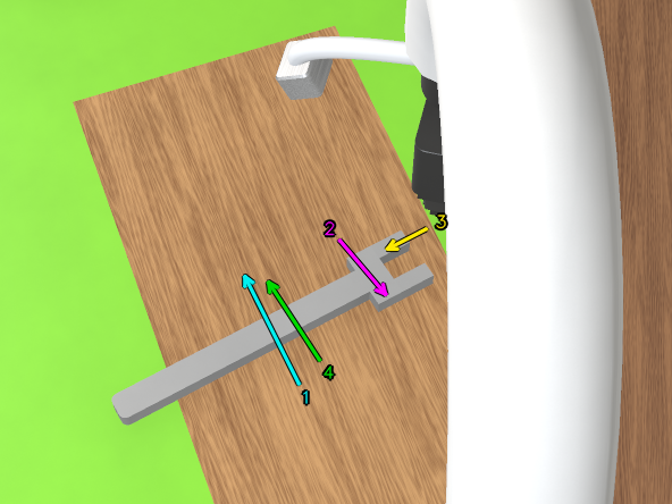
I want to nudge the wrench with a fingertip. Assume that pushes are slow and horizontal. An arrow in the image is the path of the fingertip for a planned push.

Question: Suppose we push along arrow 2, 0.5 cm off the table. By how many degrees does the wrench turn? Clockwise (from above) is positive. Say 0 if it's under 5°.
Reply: 20
